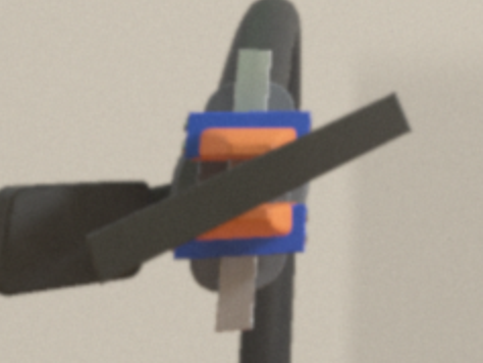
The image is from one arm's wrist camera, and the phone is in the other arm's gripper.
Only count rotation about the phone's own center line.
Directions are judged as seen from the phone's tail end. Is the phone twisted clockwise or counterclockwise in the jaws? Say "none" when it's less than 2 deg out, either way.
clockwise
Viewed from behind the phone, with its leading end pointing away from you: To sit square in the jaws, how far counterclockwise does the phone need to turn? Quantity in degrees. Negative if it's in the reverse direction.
+24
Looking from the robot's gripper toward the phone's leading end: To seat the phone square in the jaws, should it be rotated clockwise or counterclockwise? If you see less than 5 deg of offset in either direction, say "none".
counterclockwise
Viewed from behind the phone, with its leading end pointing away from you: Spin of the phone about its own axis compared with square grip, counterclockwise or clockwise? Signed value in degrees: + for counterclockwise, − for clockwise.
-24
